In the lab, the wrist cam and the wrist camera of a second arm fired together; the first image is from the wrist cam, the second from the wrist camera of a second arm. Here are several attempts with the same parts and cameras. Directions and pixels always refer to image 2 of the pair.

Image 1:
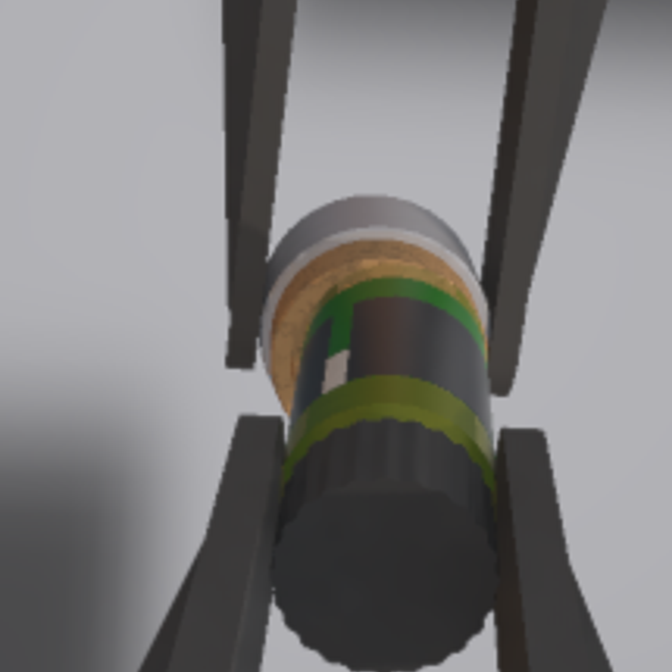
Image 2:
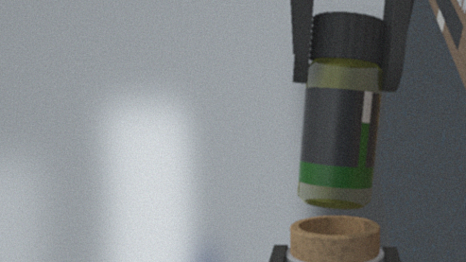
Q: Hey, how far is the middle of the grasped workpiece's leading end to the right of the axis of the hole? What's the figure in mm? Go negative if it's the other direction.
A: -1
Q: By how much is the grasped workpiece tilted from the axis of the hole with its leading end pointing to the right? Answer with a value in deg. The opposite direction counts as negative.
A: -5
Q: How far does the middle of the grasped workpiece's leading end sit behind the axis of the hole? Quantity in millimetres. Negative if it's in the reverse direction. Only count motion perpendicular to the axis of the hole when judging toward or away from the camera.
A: -7
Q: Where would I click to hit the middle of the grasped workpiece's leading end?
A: (333, 203)

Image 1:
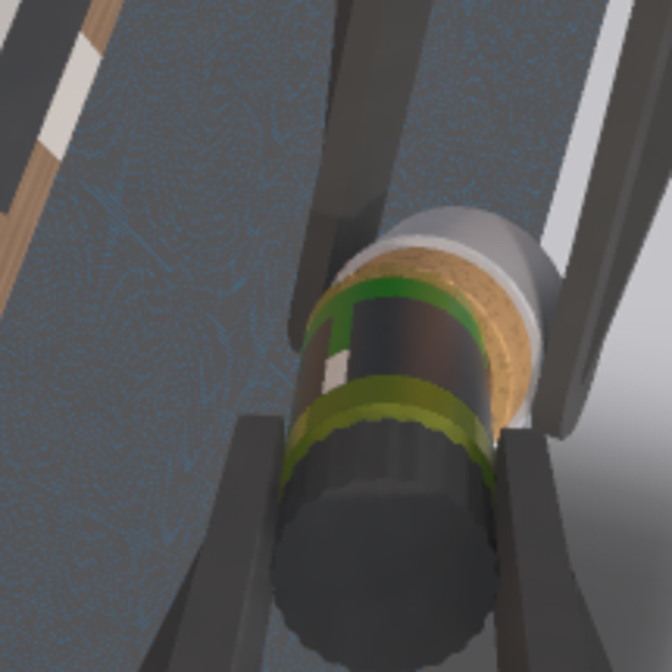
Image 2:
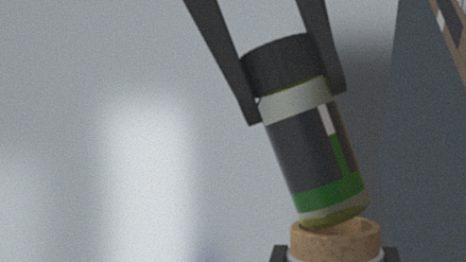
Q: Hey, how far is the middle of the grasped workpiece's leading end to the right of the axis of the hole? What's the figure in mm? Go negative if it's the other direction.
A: 1
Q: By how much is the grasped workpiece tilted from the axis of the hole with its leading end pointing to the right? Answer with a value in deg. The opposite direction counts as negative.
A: 20
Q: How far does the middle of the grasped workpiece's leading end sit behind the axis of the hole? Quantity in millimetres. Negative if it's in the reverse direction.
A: -6
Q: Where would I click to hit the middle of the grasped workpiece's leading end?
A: (338, 217)

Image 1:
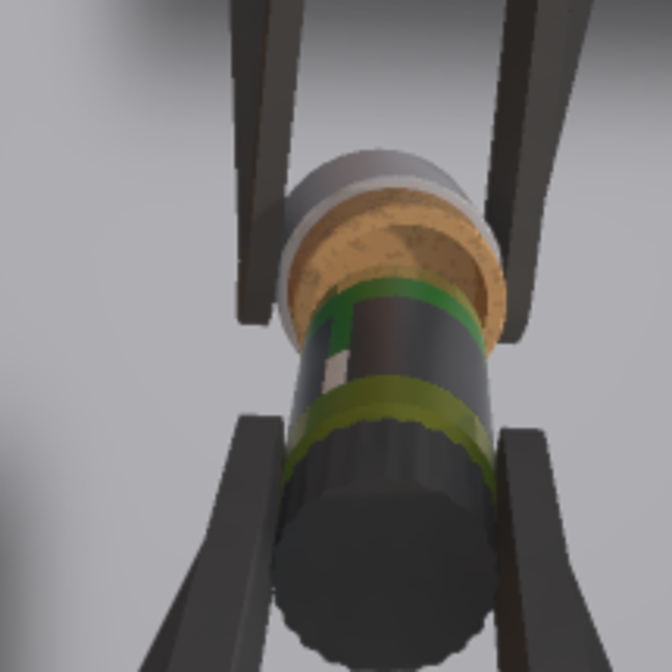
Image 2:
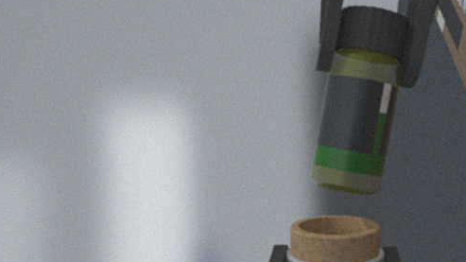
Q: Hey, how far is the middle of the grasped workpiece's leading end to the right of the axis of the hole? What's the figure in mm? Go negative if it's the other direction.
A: 3
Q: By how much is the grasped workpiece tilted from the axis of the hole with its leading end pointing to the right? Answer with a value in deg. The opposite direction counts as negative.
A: -10
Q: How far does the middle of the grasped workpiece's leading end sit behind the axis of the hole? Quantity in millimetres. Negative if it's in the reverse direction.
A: 0
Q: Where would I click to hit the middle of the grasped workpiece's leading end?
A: (344, 189)

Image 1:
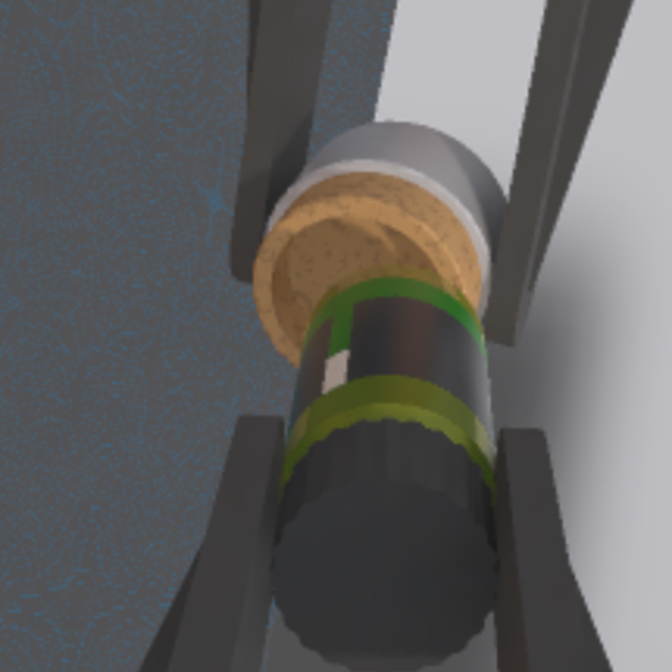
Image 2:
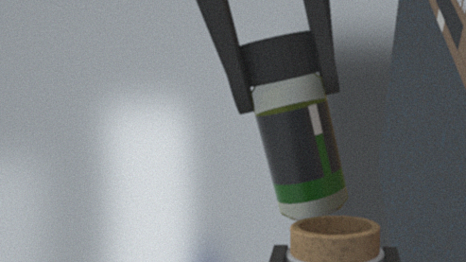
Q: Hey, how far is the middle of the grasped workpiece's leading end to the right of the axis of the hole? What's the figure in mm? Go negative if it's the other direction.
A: -6
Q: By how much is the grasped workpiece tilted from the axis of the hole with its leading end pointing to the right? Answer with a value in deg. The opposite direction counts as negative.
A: 13
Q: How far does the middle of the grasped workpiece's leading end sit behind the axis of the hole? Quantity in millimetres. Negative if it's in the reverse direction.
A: 2
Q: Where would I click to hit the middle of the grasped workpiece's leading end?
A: (315, 209)

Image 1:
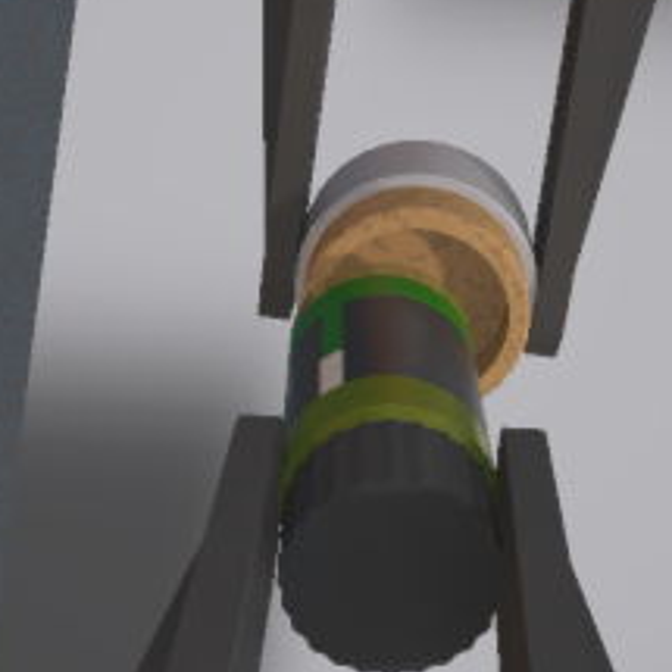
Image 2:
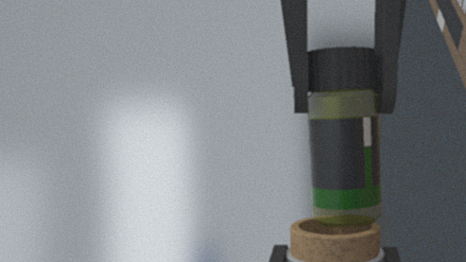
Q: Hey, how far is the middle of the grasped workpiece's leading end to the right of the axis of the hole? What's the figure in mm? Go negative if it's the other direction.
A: 4
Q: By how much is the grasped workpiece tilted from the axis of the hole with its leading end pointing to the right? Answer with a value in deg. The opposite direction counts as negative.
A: 3
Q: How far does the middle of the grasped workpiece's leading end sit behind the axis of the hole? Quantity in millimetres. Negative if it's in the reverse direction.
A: 3
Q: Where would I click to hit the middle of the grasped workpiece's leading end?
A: (347, 221)

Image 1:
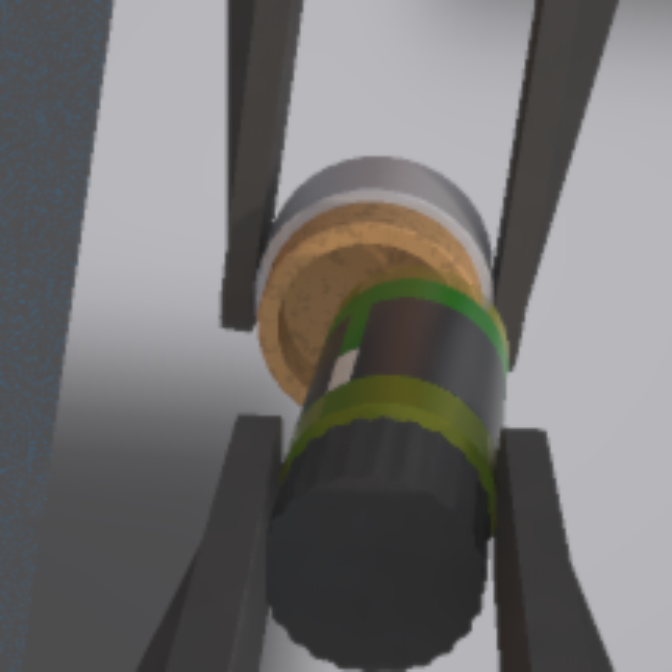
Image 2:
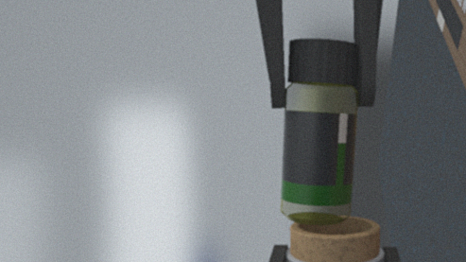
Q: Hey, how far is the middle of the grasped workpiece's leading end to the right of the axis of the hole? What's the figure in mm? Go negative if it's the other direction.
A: -6
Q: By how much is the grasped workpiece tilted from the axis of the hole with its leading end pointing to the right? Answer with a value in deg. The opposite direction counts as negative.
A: -3
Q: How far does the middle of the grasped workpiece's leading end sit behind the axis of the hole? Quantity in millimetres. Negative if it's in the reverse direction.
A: 0
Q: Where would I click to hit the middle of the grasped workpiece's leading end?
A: (315, 218)
